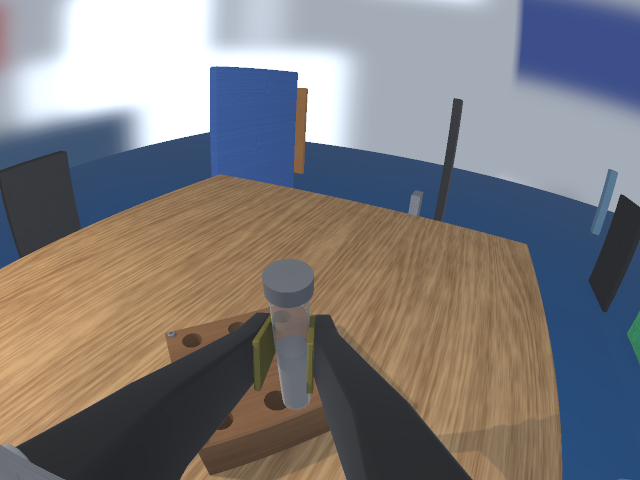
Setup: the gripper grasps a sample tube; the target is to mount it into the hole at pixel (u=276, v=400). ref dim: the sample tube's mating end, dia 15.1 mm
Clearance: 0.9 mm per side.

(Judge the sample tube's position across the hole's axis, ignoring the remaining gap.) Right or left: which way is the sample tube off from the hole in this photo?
It's off to the right.
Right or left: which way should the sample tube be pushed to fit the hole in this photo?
It should be pushed to the left.
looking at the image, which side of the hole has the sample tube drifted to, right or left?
right
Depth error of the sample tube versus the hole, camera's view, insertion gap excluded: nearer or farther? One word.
nearer
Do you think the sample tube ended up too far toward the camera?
Yes
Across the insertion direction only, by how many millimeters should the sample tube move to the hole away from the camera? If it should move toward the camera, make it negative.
+21.1 mm
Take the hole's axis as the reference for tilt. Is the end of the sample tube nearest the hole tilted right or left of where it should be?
right
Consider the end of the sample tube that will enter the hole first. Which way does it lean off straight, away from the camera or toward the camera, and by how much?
Away from the camera, 8°
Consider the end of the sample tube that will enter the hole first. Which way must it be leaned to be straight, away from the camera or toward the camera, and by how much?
Toward the camera, 8°
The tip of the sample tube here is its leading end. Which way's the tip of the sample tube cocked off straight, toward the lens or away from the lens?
Away
